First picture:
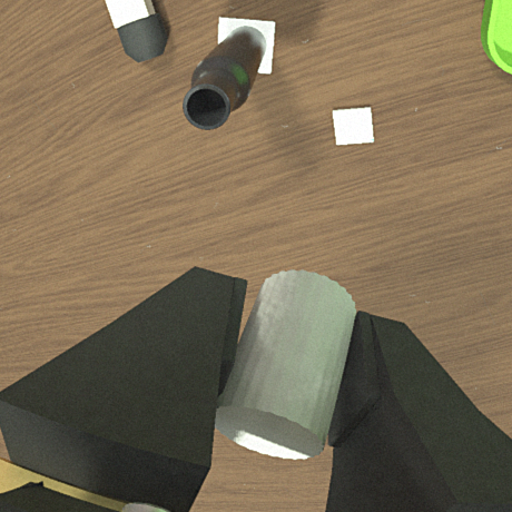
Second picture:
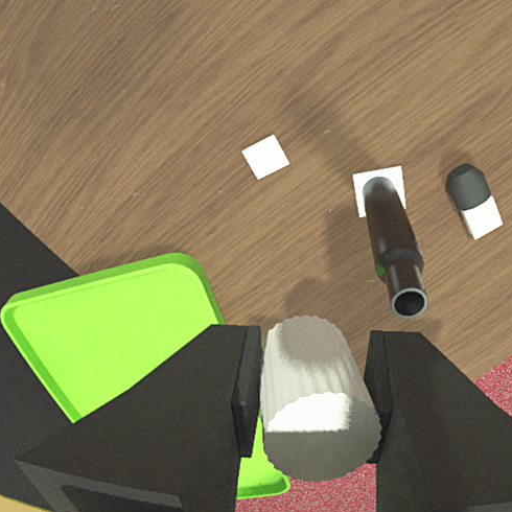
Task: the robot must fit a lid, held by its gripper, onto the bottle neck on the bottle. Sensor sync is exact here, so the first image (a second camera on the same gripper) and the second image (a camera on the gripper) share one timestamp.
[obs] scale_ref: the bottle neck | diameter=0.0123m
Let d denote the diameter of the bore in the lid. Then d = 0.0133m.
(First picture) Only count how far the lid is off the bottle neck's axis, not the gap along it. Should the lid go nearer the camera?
Yes
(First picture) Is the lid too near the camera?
No
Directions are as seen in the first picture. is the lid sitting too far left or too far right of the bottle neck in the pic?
too far right
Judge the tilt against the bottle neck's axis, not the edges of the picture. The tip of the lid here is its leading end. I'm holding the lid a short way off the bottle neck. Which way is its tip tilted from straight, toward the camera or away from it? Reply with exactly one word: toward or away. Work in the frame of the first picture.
toward
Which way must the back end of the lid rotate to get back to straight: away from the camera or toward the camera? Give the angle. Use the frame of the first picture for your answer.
Toward the camera, 13°
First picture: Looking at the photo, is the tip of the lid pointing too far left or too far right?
It's pointing too far right.
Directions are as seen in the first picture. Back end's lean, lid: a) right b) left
b
